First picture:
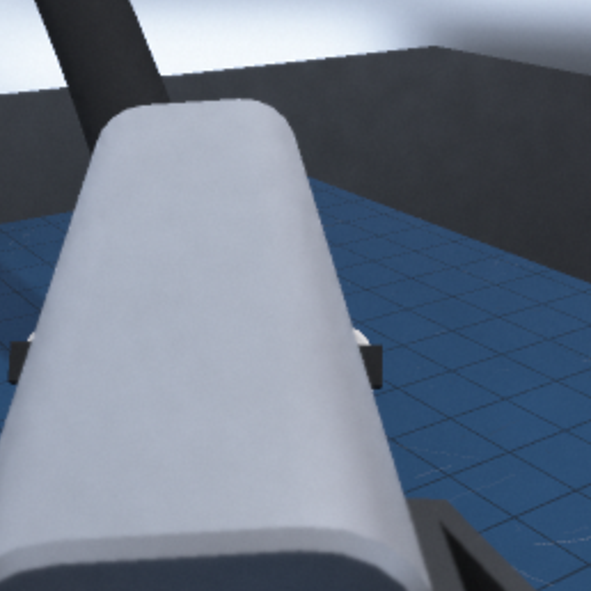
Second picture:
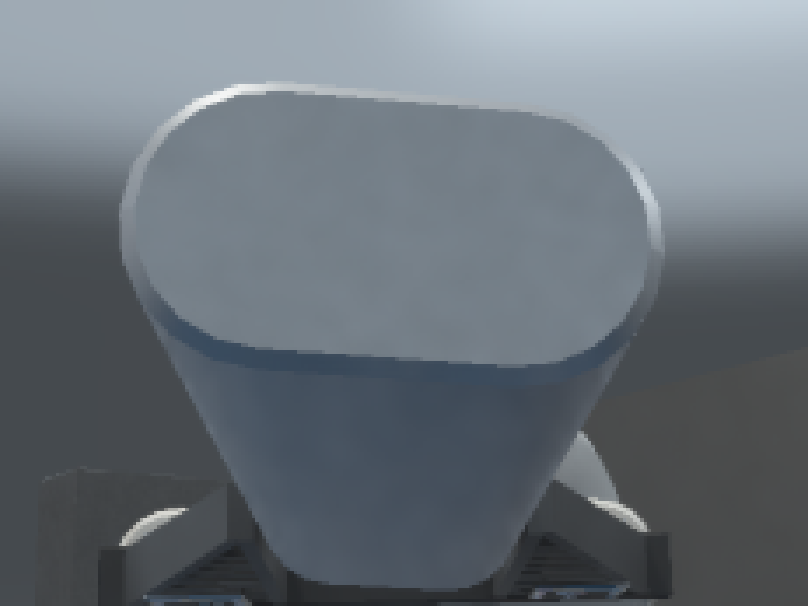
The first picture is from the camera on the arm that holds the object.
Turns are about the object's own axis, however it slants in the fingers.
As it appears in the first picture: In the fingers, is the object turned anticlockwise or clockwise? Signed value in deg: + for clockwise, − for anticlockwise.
-5
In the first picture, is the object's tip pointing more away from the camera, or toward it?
away
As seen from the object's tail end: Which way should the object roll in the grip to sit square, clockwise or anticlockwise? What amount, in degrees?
5° clockwise
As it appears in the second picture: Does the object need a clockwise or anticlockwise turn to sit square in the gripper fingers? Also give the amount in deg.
5° anticlockwise
